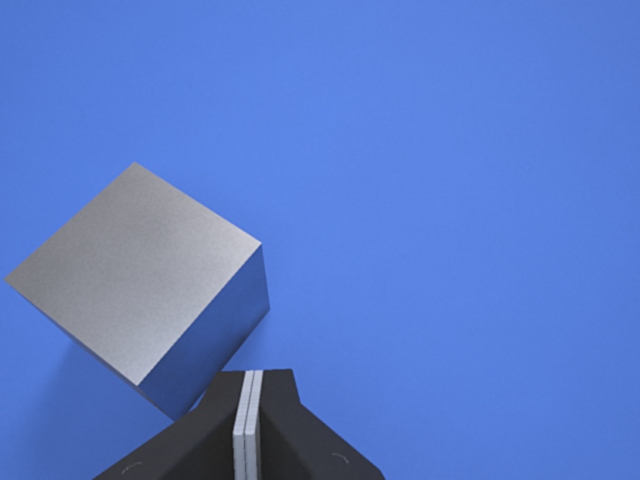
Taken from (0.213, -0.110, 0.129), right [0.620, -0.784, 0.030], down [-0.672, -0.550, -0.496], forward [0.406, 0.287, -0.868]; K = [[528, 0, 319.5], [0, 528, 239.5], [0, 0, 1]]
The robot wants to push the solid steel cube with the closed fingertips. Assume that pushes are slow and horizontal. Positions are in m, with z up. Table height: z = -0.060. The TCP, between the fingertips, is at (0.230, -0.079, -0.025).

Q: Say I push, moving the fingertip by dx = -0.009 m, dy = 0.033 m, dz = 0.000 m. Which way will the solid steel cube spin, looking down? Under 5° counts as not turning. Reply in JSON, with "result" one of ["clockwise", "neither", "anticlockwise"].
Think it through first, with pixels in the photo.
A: The push goes from (256, 409) to (151, 361).
In the photo, it goes mostly left.
The center of mass is at (156, 296). Projected to the push's height, it's at (150, 285).
The push's line passes below the center of mass.
Pushing left, below the center of mass, turns it clockwise.
Answer: {"result": "clockwise"}
